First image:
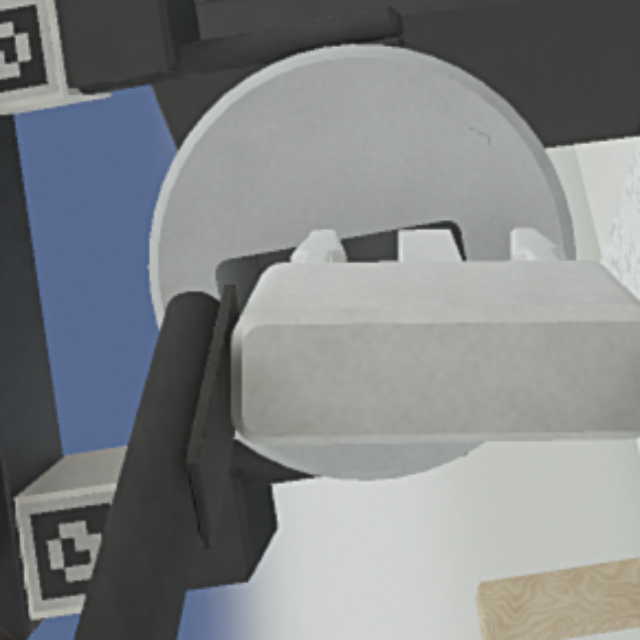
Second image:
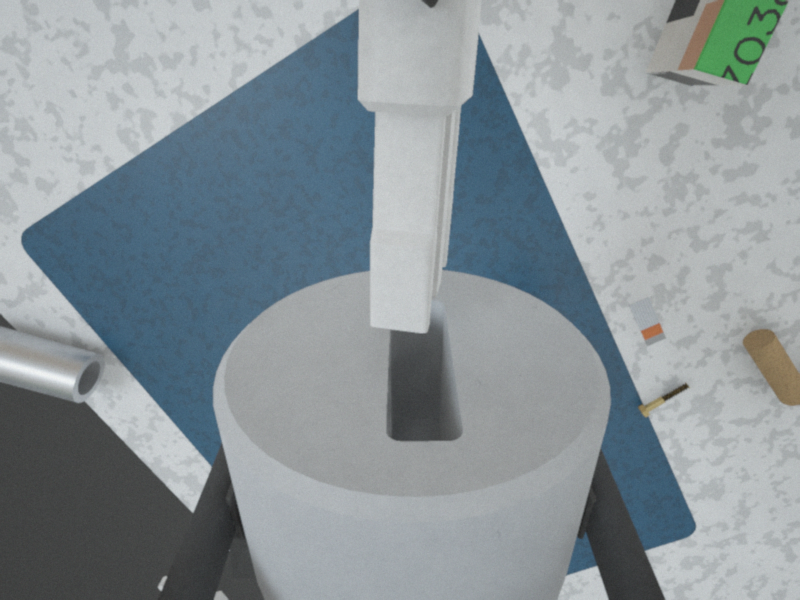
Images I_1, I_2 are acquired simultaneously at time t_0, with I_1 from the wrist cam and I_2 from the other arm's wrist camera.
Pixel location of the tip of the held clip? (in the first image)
(424, 260)

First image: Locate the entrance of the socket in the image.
(341, 275)

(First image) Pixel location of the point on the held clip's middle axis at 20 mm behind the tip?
(433, 299)

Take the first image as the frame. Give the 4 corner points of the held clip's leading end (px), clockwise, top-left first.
(311, 230), (536, 228), (536, 291), (311, 293)

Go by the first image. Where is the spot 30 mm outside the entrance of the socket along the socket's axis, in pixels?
(304, 328)

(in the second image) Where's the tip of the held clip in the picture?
(414, 288)

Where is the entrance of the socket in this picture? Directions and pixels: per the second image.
(420, 356)

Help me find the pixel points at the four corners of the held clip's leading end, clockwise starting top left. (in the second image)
(405, 257), (446, 261), (426, 333), (369, 326)

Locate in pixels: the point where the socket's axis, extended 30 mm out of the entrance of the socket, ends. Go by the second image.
(424, 132)

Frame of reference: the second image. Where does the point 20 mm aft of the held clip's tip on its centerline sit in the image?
(422, 154)

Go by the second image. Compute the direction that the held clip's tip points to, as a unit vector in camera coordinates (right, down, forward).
[-0.05, 0.91, 0.42]

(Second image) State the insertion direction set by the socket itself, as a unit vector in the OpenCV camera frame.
[0.00, 0.87, 0.49]

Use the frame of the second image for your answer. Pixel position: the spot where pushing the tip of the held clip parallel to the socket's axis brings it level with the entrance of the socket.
(413, 315)

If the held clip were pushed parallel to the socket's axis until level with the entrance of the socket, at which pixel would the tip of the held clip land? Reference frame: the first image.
(426, 254)

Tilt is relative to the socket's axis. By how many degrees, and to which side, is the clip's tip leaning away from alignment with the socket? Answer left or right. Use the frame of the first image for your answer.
5 degrees, left

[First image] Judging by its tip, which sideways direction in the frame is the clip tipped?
Left

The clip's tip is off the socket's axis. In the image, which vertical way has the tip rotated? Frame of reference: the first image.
Up

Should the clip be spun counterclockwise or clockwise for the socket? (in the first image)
Counterclockwise

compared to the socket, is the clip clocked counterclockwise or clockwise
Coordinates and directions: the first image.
clockwise

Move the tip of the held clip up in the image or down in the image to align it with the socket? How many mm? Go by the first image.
2.6 mm down

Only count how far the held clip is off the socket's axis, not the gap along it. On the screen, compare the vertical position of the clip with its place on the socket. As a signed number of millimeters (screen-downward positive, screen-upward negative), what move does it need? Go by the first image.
+2.6 mm

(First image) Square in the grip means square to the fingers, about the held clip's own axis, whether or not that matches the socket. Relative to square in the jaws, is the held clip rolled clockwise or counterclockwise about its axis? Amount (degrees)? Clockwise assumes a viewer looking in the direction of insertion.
0 deg

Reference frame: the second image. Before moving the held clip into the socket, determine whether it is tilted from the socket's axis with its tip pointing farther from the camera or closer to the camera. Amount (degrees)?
5 deg closer
